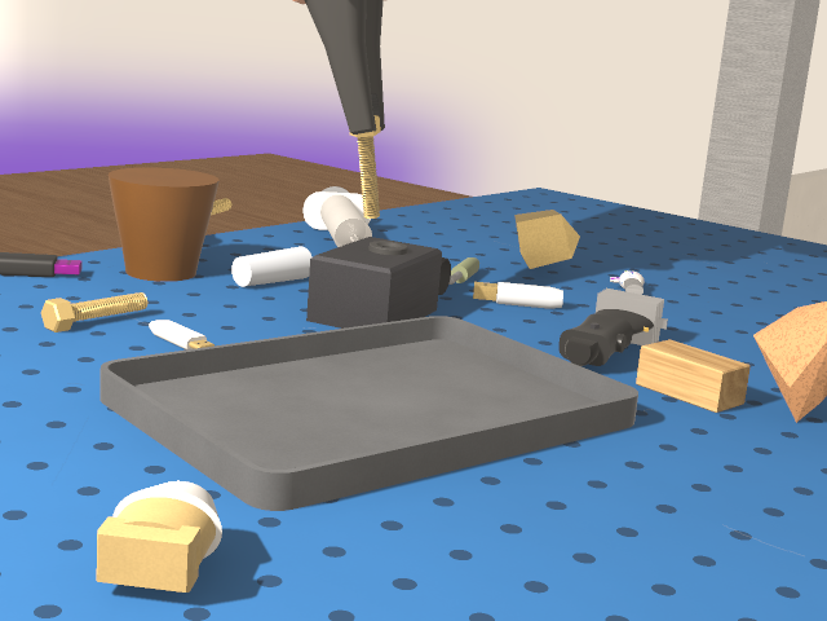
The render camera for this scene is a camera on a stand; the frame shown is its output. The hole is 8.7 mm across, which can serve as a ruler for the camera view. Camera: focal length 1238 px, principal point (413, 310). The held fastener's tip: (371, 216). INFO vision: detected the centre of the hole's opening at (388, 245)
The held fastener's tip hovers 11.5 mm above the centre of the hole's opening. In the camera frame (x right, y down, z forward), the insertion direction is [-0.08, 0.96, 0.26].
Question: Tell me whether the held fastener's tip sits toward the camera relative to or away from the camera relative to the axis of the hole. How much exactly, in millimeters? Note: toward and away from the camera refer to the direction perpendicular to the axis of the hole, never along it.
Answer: Hard to tell from this view: somewhere between 3.0 mm away and 16.0 mm away. I'd look again from closer, or from another side.

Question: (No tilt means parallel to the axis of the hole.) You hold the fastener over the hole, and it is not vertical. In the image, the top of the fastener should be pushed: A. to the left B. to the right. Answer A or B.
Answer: B

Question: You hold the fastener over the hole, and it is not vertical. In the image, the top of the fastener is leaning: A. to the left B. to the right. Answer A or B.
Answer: A

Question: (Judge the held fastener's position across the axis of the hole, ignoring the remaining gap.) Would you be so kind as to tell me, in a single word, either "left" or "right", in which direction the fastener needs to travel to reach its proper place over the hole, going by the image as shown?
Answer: right

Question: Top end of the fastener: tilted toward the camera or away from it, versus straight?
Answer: Toward

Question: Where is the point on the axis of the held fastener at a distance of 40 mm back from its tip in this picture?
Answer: (365, 134)

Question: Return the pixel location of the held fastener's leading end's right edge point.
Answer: (380, 215)

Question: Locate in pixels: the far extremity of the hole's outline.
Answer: (388, 243)

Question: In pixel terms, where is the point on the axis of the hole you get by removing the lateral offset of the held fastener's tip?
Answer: (390, 220)

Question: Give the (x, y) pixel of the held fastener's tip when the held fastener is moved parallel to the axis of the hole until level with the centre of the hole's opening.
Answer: (370, 240)

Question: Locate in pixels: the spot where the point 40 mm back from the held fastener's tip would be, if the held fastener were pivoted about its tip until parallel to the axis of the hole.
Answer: (378, 131)
